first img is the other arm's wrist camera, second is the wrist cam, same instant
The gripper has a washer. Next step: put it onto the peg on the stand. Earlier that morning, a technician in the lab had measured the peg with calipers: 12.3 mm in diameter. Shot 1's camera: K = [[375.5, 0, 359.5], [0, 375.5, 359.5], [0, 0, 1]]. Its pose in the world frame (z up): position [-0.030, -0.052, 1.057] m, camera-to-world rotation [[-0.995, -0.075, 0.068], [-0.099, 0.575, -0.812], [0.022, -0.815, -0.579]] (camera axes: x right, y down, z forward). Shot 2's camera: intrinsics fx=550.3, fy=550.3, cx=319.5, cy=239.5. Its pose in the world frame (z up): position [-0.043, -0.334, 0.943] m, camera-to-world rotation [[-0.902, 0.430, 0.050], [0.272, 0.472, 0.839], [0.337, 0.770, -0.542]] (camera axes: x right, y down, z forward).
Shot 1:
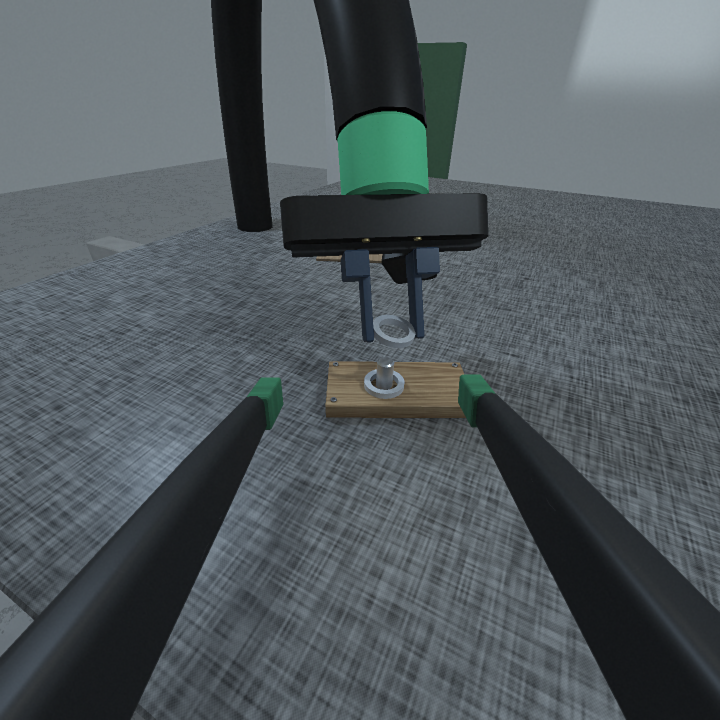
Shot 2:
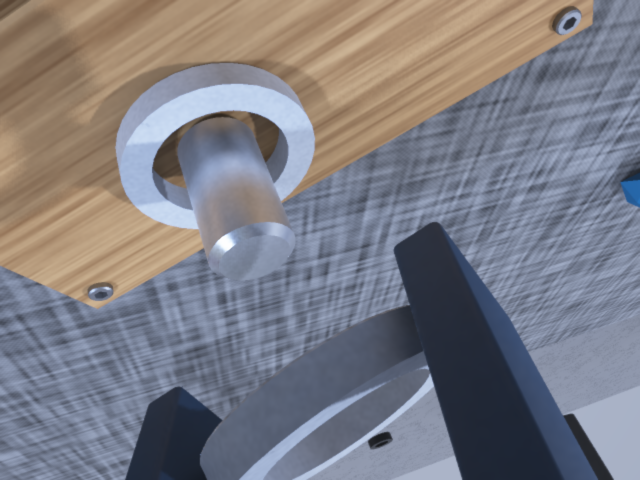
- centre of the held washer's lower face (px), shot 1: (392, 333)
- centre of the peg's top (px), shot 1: (385, 360)
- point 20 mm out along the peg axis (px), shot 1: (387, 337)
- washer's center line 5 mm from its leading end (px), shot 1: (394, 328)
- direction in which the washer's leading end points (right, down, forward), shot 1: [-0.20, 0.72, 0.67]
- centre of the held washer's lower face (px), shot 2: (324, 389)
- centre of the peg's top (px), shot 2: (255, 258)
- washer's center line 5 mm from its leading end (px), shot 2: (349, 428)
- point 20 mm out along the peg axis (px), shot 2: (302, 394)
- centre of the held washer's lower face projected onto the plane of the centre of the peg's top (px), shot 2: (268, 240)
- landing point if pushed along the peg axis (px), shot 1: (390, 359)

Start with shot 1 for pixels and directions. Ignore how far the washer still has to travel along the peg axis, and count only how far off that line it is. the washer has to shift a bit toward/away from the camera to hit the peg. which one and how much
toward, 2.6 mm

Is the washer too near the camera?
No

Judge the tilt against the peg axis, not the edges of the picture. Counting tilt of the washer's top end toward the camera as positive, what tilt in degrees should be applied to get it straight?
-6°

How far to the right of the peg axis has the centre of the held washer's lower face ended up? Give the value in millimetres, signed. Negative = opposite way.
3.0

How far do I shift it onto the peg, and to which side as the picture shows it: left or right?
3.0 mm to the left

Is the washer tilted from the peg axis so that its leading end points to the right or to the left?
left
